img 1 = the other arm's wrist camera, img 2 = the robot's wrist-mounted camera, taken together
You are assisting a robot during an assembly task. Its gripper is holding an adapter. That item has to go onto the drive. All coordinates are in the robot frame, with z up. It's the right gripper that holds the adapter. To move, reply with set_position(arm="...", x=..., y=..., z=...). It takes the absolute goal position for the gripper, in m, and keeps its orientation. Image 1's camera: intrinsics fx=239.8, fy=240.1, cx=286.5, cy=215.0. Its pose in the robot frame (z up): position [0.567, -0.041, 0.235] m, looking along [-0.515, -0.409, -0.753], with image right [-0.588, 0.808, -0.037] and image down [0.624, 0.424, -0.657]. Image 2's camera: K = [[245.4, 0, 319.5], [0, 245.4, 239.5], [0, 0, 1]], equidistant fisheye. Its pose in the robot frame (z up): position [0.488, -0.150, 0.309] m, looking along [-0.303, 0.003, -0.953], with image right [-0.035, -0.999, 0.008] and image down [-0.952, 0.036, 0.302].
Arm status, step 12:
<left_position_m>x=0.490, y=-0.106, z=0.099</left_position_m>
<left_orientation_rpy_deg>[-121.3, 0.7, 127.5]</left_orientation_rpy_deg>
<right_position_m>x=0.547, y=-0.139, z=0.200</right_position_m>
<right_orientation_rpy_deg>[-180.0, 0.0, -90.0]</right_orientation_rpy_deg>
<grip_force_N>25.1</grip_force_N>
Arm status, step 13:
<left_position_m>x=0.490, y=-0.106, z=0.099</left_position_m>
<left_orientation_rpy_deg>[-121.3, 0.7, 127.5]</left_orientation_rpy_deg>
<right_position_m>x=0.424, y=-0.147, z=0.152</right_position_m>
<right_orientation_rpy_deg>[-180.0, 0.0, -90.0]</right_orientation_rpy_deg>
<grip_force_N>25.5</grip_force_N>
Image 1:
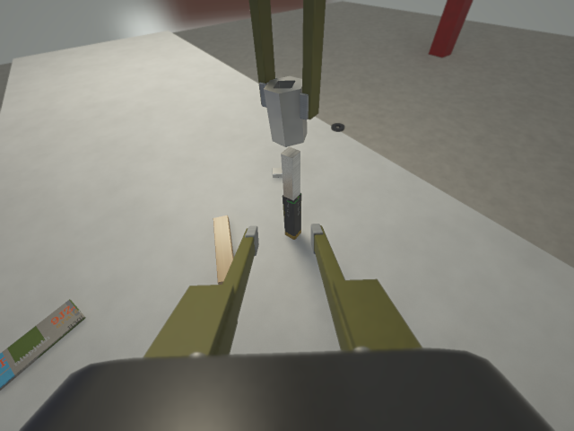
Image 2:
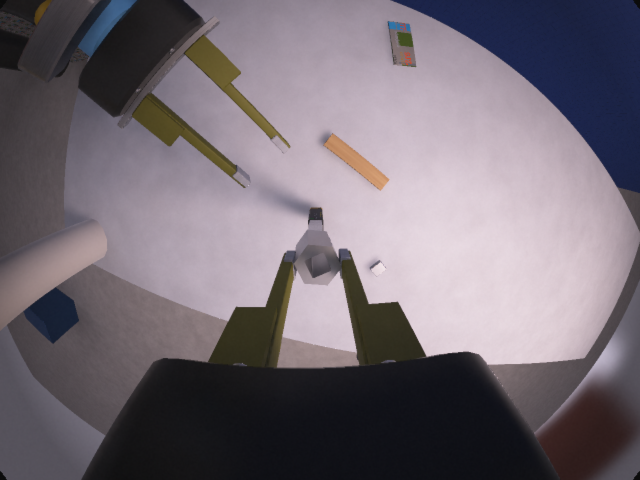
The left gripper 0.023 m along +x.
set_position(arm="left", x=0.513, y=-0.106, z=0.099)

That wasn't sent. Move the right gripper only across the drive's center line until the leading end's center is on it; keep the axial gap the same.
set_position(arm="right", x=0.424, y=-0.147, z=0.152)
